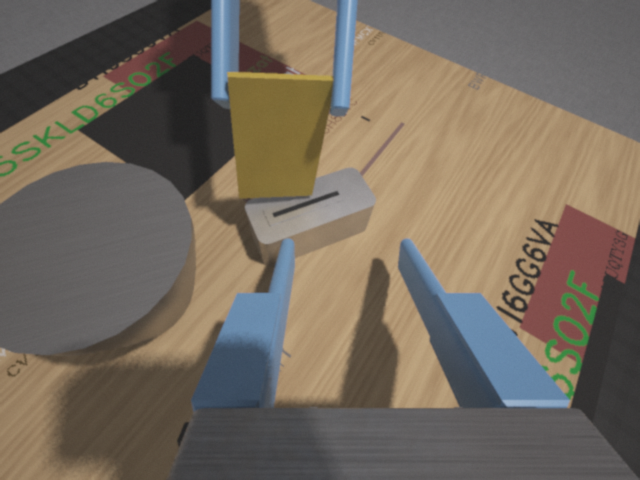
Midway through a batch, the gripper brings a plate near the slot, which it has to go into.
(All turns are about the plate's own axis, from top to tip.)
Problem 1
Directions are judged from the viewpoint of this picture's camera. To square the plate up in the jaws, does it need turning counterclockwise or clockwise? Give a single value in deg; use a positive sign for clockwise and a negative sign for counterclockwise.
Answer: +12

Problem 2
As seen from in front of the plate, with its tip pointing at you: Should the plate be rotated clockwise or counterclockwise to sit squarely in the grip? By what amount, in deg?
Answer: 12 degrees counterclockwise

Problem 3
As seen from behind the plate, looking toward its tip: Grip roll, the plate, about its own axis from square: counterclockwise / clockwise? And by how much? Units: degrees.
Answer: 12 degrees counterclockwise

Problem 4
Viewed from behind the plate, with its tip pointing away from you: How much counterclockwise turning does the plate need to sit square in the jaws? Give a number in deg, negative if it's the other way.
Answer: -12
